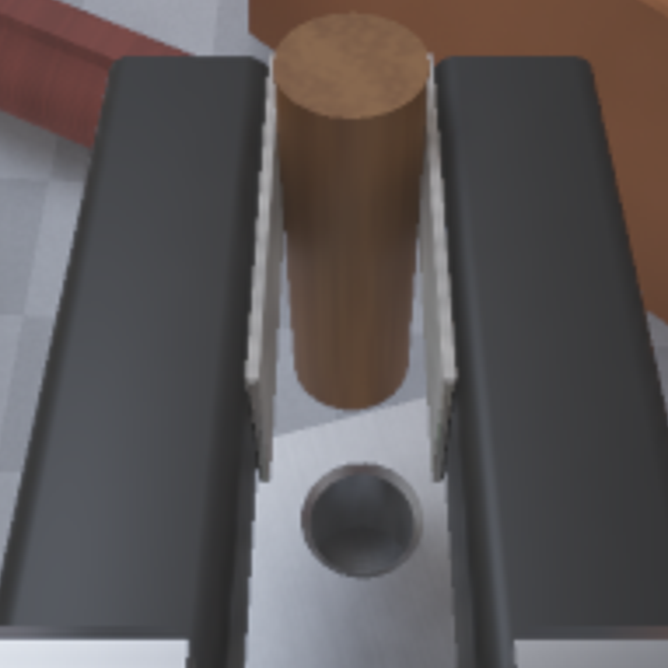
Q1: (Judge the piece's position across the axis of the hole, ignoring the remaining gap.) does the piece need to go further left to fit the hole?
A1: no
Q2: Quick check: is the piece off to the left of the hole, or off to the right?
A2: It's off to the left.
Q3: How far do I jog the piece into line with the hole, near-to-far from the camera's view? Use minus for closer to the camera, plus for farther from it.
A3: -5.6 mm
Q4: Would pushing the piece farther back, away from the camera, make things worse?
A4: Yes
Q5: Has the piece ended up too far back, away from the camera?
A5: Yes
